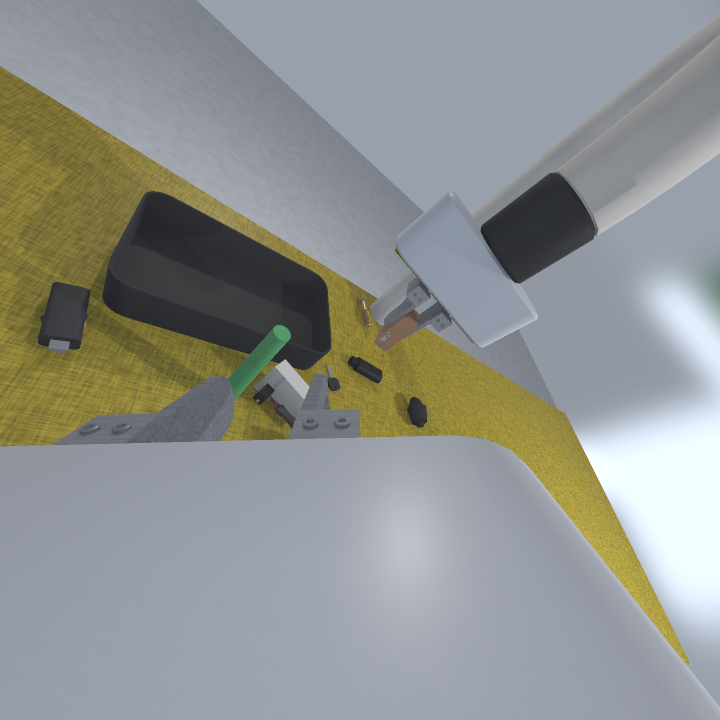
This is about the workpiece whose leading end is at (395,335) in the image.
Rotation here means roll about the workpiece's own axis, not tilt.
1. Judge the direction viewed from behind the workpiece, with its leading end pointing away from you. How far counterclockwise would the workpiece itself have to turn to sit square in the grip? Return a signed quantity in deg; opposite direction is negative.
4
